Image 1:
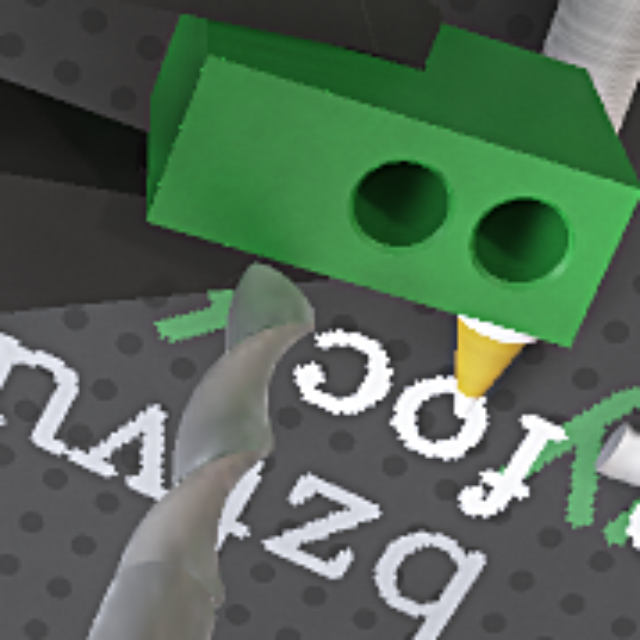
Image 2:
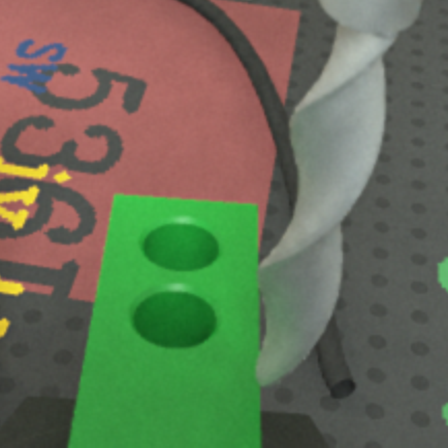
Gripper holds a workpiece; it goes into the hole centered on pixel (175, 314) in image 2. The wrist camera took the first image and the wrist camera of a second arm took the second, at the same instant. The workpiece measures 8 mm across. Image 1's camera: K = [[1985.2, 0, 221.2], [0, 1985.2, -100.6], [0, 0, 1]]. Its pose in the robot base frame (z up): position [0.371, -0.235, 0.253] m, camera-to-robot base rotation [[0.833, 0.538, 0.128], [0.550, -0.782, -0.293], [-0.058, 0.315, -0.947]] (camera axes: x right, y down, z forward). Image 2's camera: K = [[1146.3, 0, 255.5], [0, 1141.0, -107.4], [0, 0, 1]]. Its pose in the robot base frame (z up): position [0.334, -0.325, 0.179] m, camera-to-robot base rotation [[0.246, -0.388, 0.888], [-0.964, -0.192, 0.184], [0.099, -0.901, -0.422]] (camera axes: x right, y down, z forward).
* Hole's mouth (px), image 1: (401, 207)
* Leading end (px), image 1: (280, 294)
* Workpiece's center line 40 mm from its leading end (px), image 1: (181, 554)
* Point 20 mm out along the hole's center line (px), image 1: (426, 321)
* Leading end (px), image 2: (278, 355)
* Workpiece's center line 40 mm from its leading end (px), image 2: (353, 61)
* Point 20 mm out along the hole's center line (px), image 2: (188, 158)
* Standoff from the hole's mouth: 3.2 mm
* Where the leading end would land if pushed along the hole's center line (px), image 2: (275, 379)
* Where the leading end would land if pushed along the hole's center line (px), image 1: (278, 277)

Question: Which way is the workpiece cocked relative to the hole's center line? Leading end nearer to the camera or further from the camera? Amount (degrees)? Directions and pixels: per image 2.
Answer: Further, 12.8 degrees

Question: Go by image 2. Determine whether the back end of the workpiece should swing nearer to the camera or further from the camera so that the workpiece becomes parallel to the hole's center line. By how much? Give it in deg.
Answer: Further, 12.8 degrees

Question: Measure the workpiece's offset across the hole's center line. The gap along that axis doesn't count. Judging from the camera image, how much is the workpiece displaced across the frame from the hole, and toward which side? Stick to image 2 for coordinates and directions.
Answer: 11.1 mm toward the right

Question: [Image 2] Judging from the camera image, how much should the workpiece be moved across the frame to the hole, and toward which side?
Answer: 11.1 mm toward the left

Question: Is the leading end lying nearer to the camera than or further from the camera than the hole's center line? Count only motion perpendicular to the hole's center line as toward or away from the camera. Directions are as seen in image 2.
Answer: Nearer

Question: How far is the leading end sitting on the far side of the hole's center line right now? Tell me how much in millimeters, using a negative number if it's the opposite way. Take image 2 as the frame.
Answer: -7.8
